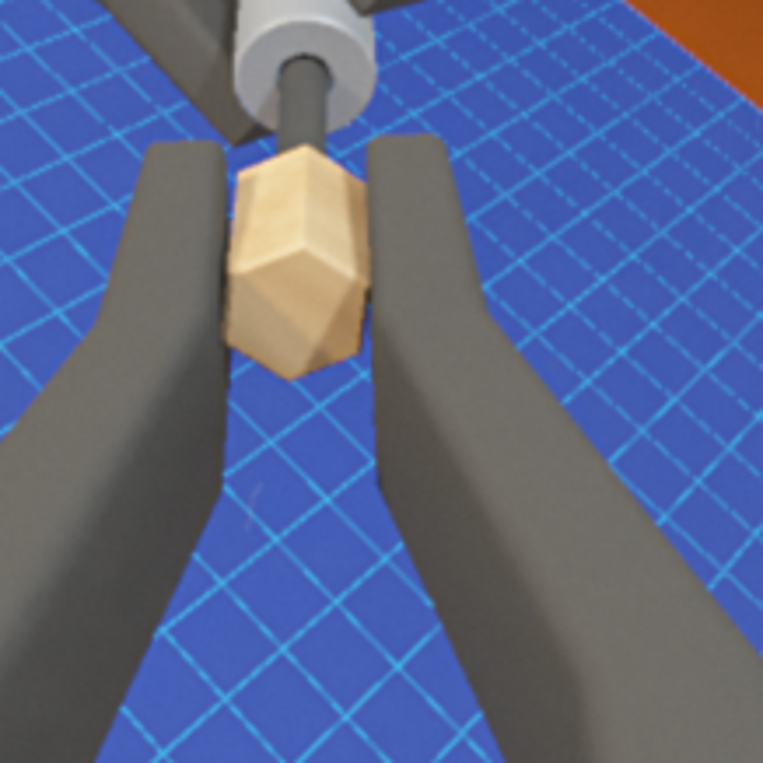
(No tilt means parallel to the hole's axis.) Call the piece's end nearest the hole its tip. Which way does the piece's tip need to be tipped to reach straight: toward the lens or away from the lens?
Toward the lens, by 7.3°.
